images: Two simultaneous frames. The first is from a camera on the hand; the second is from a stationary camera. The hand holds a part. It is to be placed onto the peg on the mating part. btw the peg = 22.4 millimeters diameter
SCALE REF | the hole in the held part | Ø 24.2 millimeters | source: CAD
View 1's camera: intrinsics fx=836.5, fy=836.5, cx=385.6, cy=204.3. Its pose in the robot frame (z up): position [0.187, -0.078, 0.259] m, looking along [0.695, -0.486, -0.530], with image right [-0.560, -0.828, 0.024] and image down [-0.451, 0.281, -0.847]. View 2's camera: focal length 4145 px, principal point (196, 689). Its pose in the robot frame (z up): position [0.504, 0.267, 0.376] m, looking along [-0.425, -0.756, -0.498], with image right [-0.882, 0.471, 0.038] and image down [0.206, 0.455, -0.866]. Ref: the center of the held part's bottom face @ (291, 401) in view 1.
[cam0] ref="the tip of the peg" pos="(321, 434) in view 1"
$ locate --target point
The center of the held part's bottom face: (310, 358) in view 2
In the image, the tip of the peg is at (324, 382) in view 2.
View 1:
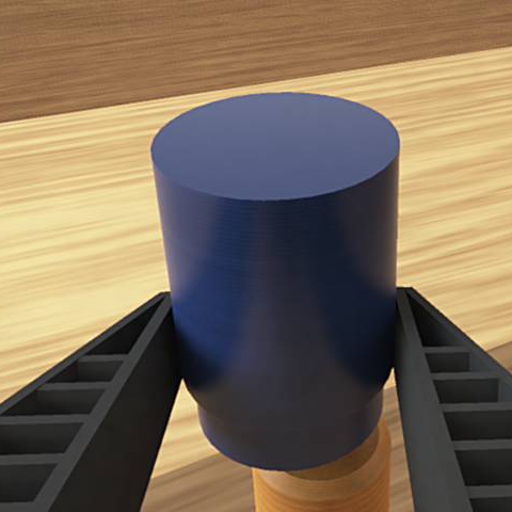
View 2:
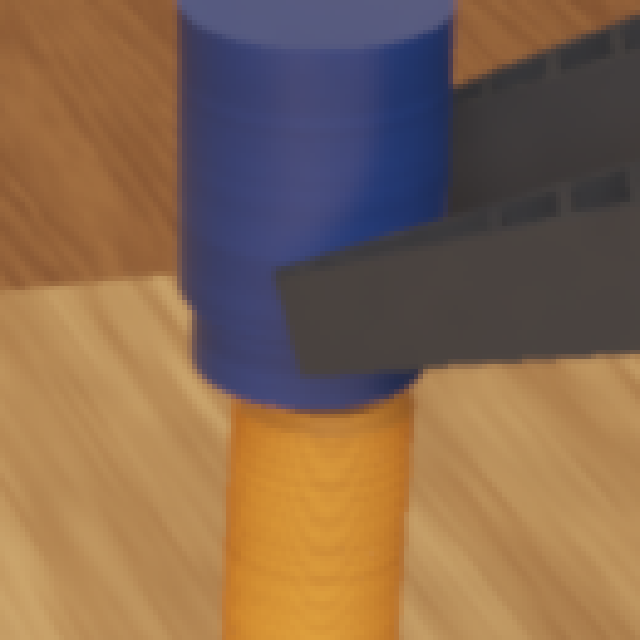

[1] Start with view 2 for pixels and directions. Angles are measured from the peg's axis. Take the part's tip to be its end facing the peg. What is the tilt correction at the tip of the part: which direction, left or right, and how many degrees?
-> Left, 2°
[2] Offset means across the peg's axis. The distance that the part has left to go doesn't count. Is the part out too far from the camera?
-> No
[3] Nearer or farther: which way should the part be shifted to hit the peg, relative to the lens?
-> Farther
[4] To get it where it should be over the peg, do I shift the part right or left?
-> right
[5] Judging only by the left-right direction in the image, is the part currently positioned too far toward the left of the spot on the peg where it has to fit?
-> Yes
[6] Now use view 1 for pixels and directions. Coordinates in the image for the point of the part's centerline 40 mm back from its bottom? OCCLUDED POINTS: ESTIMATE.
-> (279, 176)
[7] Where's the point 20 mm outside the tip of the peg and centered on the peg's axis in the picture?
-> (319, 337)
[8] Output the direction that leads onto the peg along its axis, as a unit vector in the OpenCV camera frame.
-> [-0.02, 0.85, 0.53]
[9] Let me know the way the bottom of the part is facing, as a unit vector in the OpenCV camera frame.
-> [-0.01, 0.87, 0.50]
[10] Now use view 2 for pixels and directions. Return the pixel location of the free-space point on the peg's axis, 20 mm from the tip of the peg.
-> (333, 231)
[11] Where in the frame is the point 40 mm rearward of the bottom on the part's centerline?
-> (315, 43)
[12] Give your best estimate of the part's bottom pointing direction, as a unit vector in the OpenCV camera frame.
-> [0.00, 0.86, 0.50]
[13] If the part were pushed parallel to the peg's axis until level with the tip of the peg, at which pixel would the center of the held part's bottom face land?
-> (307, 398)
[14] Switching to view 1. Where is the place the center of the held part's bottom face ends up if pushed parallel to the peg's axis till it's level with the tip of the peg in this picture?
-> (292, 425)
